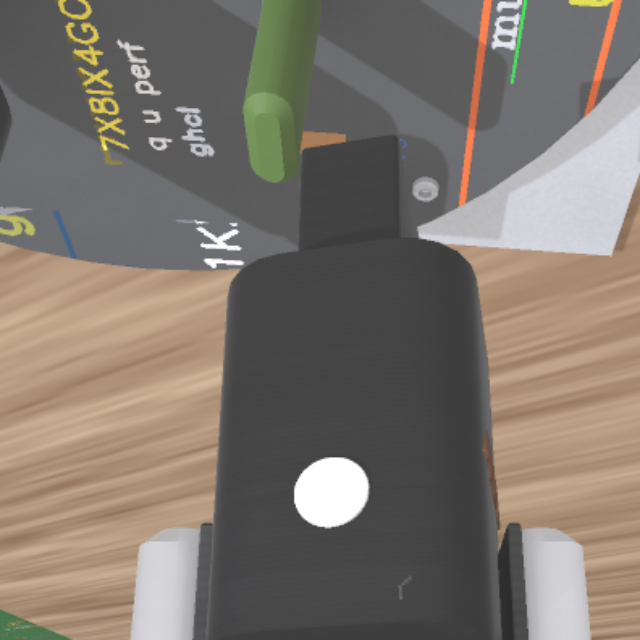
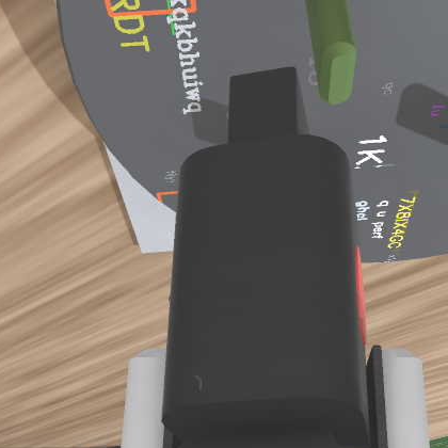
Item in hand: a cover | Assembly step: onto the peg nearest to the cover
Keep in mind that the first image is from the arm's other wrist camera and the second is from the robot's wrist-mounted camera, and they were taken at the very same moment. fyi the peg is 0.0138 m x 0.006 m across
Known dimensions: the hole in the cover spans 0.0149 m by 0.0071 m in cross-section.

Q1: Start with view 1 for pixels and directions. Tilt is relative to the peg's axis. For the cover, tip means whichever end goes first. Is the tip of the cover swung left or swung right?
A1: It's swung left.
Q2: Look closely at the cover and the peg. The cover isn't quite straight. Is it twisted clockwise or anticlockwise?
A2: anticlockwise
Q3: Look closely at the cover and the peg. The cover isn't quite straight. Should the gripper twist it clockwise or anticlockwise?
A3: clockwise
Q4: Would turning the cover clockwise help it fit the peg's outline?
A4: Yes.
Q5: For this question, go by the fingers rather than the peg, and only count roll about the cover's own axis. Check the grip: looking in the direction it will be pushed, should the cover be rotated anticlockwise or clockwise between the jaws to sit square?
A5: It should be rotated clockwise between the jaws.
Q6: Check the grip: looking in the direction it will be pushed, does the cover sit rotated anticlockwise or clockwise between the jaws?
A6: It sits rotated anticlockwise between the jaws.
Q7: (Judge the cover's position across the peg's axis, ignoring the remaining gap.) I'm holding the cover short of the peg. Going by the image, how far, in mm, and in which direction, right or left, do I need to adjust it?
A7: 12 mm, left
